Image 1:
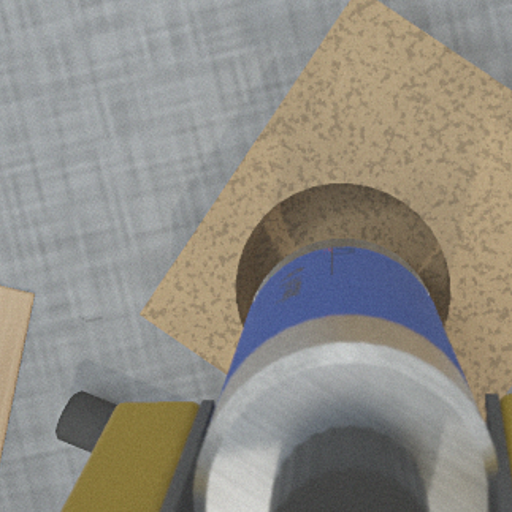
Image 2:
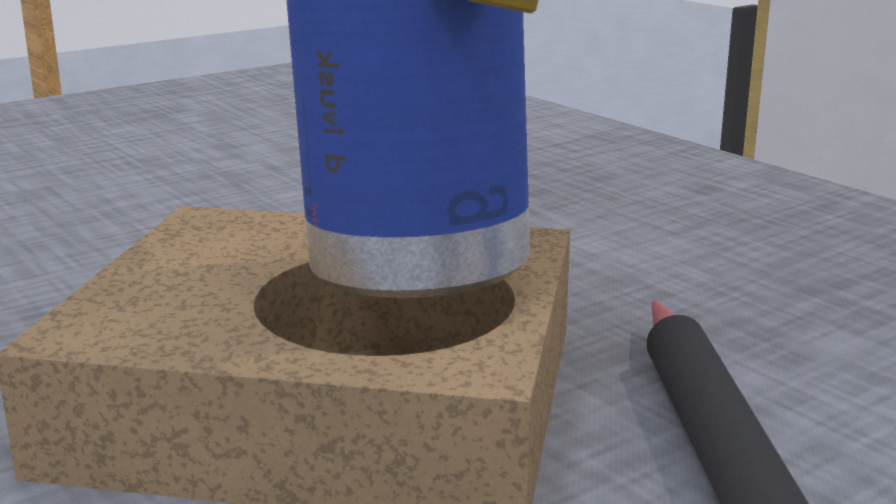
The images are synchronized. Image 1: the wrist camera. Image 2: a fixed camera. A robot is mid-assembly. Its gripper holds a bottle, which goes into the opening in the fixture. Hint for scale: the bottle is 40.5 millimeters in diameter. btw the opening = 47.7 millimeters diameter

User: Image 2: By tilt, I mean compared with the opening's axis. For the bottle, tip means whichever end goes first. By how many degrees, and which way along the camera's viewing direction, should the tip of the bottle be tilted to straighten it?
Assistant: 5° away from the camera
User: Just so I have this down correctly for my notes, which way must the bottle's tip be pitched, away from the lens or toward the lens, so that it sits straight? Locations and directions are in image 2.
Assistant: Away
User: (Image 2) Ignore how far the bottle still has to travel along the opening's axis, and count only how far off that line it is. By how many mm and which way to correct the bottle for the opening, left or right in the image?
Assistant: 6.6 mm left
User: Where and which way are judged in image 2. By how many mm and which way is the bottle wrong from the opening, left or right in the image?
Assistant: 6.6 mm right
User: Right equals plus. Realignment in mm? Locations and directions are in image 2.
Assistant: -6.6 mm
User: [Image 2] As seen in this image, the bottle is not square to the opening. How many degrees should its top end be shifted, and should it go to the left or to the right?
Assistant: 2 degrees, to the right
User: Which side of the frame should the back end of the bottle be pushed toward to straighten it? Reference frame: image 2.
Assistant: Right
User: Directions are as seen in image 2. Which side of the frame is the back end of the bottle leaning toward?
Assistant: Left
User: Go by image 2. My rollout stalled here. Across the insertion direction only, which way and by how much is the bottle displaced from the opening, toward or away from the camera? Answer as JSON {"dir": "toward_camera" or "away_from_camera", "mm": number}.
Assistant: {"dir": "away_from_camera", "mm": 3.0}
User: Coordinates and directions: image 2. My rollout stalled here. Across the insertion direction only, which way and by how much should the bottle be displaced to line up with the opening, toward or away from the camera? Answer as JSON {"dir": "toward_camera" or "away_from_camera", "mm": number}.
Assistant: {"dir": "toward_camera", "mm": 3.0}
